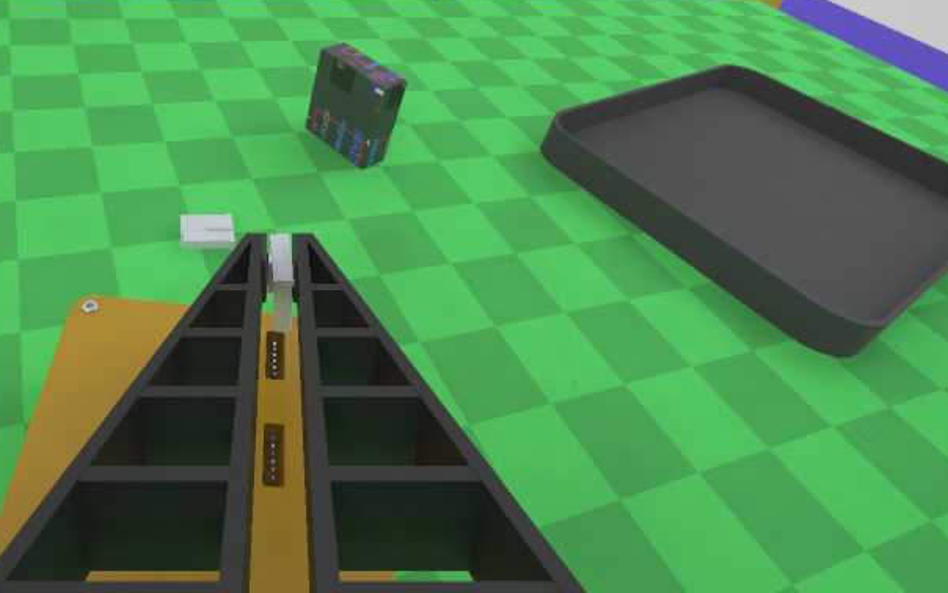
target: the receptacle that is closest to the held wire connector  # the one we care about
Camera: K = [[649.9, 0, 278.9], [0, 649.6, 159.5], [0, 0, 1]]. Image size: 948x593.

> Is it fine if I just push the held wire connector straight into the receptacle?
Not yet. Swing the held wire connector's tail end 8° right, pivoting on its leading end. Turn it 4° clockwise, as seen from its tail end. Move the held wire connector 1 mm right and 6 mm closer to the camera. Then push it straight in.
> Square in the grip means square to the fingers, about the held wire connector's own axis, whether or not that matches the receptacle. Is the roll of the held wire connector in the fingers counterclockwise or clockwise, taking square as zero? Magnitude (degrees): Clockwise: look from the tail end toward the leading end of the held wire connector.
counterclockwise, 4°
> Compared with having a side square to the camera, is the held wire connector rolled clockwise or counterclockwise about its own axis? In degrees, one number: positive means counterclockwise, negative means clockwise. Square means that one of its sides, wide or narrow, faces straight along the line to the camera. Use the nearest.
4
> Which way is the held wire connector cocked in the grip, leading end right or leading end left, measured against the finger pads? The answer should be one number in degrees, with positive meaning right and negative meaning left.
0
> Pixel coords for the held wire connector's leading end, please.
(281, 310)
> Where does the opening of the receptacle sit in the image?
(275, 354)
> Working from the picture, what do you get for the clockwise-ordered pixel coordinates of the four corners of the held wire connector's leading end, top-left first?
(271, 289), (287, 288), (291, 332), (274, 332)
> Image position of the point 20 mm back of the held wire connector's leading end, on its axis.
(281, 257)
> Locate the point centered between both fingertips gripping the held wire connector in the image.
(279, 253)
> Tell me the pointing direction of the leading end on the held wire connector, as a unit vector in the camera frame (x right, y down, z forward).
[0.00, 0.80, 0.59]
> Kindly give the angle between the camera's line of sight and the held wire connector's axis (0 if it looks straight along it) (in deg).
41°
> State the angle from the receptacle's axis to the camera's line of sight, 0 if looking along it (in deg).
38°
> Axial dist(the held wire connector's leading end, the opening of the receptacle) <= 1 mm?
no
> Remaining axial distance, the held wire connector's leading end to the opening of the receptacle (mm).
12 mm
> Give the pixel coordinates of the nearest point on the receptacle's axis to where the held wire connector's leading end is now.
(281, 327)
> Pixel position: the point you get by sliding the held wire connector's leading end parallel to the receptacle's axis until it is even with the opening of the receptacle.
(275, 337)
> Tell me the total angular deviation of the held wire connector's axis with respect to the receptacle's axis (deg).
8°
